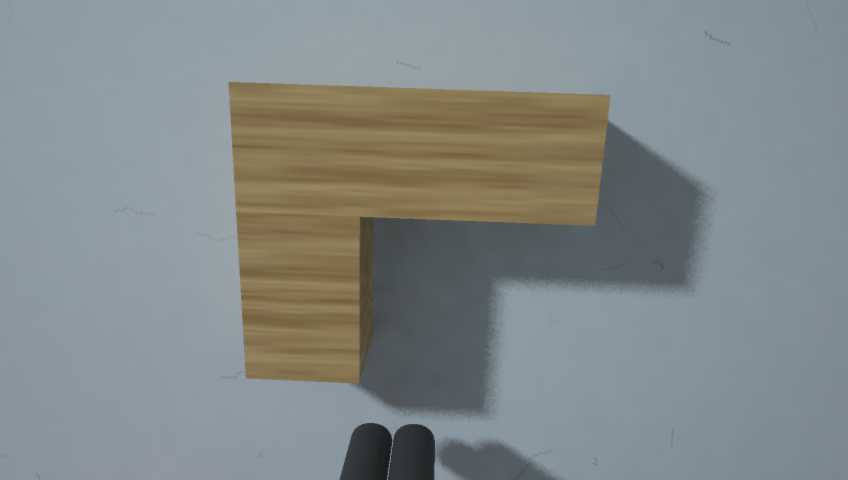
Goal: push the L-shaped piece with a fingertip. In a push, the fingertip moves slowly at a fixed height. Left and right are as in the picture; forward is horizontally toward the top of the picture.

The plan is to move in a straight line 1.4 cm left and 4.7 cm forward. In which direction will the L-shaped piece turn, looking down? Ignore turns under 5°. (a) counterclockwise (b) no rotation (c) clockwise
c

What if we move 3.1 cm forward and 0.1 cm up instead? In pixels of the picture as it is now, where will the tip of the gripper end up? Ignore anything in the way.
[390, 324]
